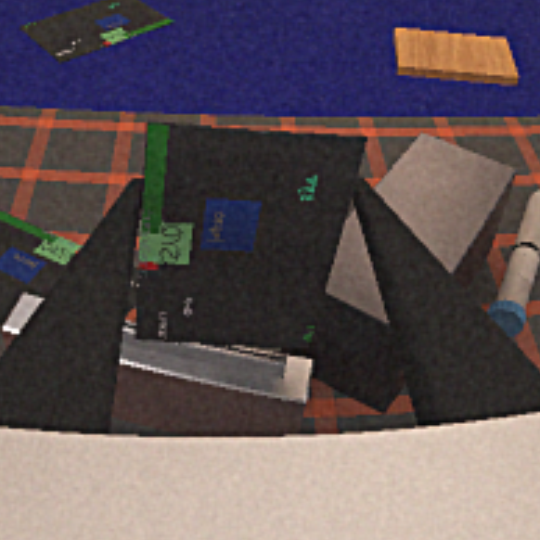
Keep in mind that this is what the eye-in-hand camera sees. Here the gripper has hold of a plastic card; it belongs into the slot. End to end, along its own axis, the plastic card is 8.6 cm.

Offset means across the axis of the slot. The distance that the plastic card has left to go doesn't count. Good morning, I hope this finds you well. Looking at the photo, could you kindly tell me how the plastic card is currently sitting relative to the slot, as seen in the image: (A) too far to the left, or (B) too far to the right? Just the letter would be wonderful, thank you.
B
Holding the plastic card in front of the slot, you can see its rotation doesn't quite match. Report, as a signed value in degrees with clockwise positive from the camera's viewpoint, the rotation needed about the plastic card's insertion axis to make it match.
+14 degrees
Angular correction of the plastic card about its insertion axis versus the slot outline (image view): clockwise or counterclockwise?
clockwise
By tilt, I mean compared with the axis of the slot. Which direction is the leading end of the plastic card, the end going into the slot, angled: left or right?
left
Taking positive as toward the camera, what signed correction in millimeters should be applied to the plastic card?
-3.1 mm
